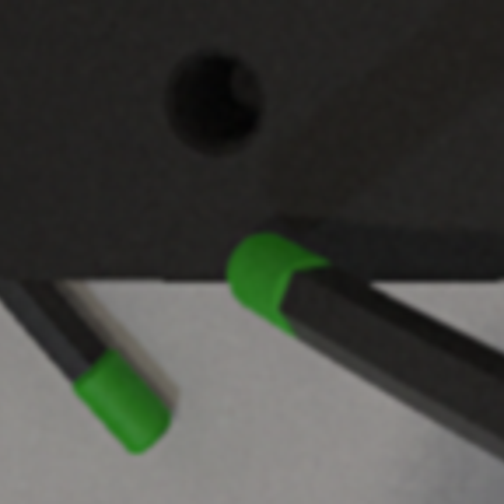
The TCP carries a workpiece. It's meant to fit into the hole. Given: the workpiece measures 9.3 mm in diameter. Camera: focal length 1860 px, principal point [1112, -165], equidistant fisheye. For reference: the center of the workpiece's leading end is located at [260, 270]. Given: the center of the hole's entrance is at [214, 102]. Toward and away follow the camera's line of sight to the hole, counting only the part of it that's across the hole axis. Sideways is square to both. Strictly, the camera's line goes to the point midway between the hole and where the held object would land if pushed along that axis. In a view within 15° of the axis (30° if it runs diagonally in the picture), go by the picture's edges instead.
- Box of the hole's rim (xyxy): [171, 55, 258, 148]
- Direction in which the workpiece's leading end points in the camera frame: [-0.76, -0.04, 0.64]
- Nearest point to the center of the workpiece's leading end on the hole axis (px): [193, 108]
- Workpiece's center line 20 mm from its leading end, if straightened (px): [216, 301]
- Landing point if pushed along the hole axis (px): [278, 258]
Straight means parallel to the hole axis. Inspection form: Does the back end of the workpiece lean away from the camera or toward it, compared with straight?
The back end leans 33° toward the camera.
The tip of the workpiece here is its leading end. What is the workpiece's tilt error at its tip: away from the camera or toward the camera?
The tip is off by 33° away from the camera.
